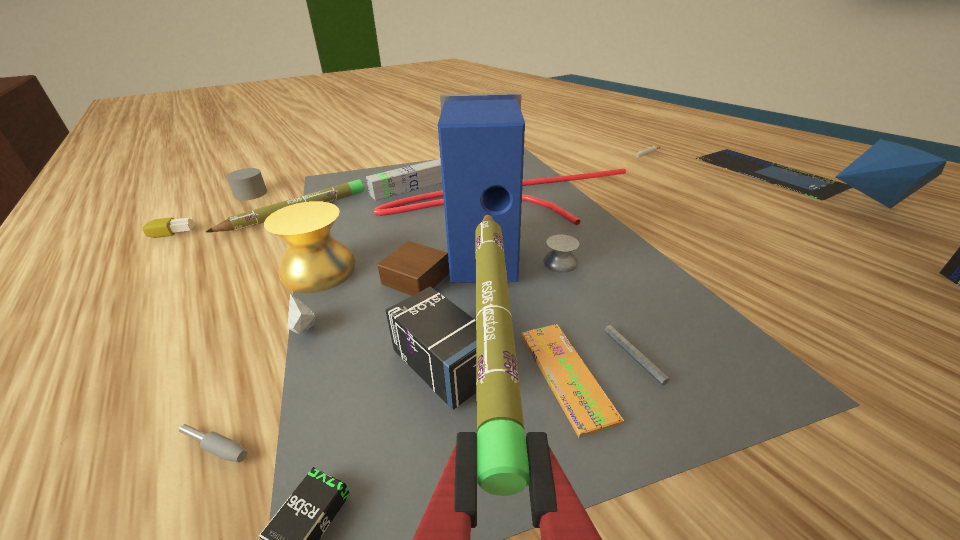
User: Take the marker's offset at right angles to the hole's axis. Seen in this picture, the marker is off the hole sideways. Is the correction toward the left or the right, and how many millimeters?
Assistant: Toward the right, 5.8 mm
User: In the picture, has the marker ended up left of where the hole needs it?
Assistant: Yes
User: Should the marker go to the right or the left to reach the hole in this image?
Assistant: The right
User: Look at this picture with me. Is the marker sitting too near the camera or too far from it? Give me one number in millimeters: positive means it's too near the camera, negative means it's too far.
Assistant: +5.2 mm
